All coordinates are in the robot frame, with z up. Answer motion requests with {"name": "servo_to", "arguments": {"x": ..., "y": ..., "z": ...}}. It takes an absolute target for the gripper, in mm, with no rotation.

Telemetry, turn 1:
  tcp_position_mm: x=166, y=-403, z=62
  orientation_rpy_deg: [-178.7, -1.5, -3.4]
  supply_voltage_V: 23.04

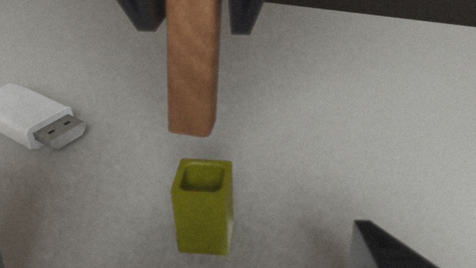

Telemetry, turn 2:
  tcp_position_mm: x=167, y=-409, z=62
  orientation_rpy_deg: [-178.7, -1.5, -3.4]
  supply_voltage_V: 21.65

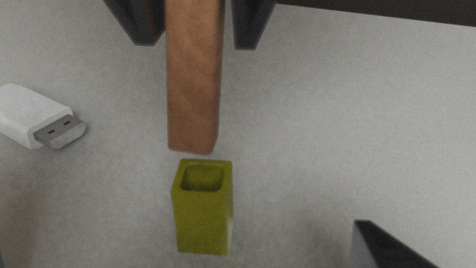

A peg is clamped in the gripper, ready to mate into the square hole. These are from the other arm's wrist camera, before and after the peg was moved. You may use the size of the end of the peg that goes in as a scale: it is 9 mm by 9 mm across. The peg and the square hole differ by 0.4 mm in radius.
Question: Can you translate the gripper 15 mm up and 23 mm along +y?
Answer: {"name": "servo_to", "arguments": {"x": 167, "y": -386, "z": 77}}

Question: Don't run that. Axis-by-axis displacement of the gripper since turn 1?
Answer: x=1, y=-6, z=0
